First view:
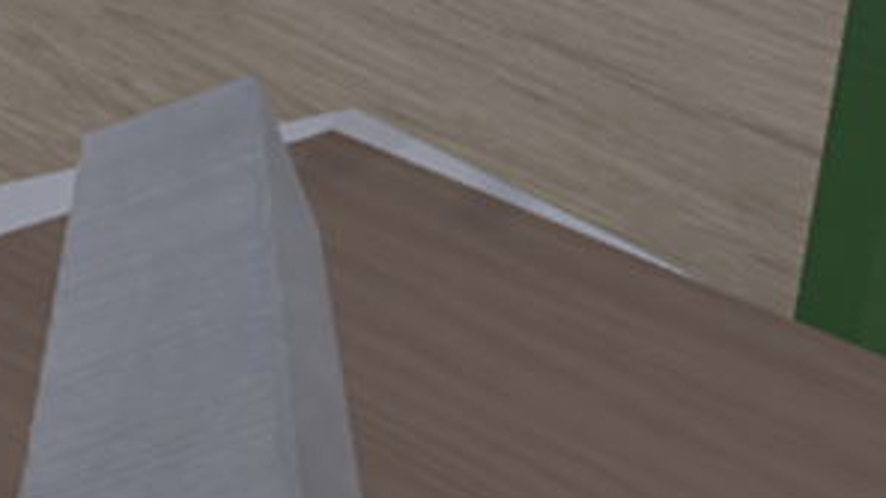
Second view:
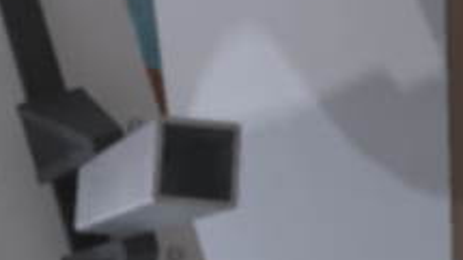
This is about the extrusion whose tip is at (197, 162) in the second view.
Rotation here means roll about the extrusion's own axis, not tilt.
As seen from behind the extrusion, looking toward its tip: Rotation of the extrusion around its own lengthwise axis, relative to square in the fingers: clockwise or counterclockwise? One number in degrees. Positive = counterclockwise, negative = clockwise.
21
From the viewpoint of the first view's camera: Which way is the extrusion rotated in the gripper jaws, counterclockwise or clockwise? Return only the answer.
counterclockwise
